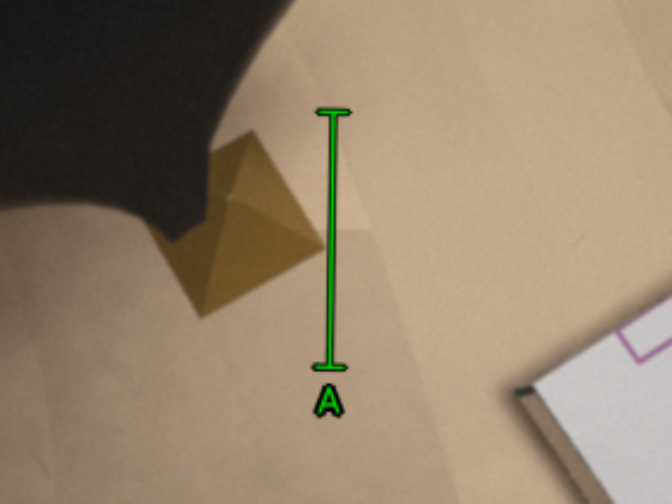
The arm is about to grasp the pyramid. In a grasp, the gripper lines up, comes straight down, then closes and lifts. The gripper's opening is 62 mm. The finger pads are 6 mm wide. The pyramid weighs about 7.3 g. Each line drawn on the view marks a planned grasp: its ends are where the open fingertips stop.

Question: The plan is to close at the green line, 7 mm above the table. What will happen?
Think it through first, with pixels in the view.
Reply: Open fingertips: (329, 367) and (333, 112)
Way in: clear.
Between the pads: nothing. They close 5 mm short of it.
Answer: The fingers miss it, and close on air.
